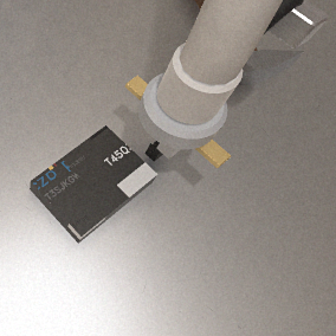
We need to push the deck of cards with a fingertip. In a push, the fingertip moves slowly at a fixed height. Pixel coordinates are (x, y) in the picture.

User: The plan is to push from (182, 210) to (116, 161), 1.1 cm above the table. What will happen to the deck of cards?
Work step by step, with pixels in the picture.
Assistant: In the picture, it goes mostly left.
The center of mass is at (92, 181).
The push's line passes above the center of mass.
Pushing left, above the center of mass, turns it counterclockwise.
Answer: It slides, and turns counterclockwise by about 30° (seen from above).
